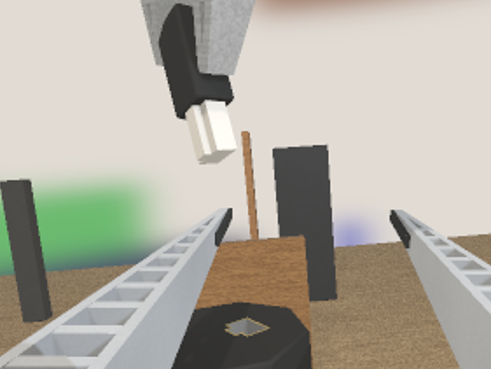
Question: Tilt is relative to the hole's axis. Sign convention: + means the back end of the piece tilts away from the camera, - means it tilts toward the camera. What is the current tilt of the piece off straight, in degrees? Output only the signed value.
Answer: +16
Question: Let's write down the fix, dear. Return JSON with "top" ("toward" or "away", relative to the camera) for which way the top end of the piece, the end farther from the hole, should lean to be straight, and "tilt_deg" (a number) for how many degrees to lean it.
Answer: {"top": "toward", "tilt_deg": 16}
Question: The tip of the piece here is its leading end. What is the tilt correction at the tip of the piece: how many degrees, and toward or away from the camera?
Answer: 16° away from the camera
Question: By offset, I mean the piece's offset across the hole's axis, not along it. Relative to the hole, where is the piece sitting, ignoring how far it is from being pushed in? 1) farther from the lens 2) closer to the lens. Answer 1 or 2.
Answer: 2
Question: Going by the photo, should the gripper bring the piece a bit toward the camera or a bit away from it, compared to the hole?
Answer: A bit away from the camera, 2 mm.
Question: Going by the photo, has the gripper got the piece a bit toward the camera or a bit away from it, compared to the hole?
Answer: A bit toward the camera, 2 mm.
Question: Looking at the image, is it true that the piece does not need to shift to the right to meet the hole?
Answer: No
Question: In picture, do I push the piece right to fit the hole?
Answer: Yes
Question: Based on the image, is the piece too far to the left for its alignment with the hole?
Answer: Yes
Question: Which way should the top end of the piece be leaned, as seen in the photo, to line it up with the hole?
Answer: Right
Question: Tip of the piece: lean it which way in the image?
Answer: Left
